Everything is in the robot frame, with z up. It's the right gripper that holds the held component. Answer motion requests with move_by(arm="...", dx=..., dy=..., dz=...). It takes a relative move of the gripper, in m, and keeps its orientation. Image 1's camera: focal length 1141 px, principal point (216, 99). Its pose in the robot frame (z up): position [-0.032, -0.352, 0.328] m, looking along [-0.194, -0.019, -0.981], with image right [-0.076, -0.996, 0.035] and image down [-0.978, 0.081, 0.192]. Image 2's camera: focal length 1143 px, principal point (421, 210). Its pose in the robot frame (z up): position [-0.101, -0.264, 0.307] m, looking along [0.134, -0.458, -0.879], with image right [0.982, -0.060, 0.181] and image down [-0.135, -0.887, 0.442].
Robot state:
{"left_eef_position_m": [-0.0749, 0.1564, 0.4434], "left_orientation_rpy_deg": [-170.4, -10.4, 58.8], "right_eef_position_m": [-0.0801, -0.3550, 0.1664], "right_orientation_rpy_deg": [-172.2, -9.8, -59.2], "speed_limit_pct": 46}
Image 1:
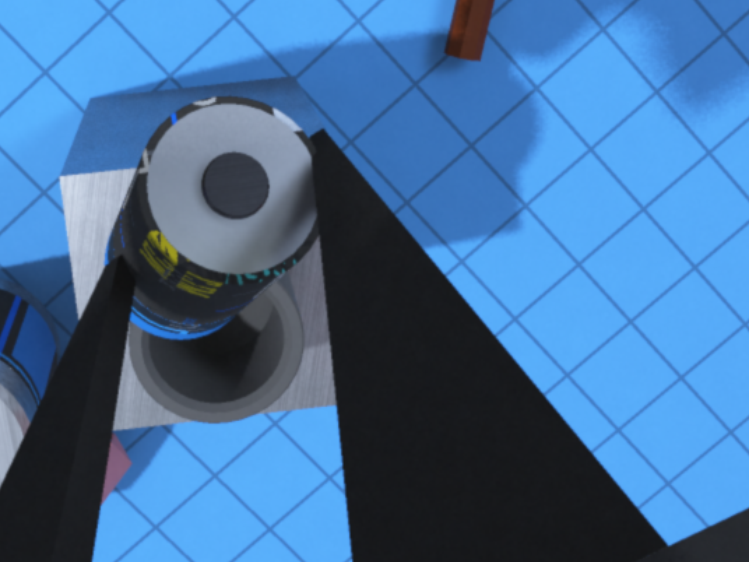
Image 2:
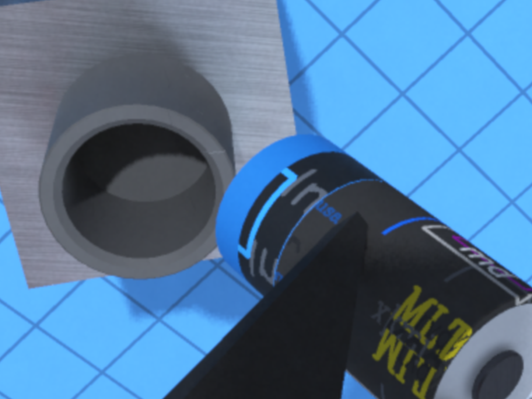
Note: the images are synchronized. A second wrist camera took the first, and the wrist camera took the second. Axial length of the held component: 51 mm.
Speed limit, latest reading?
46%
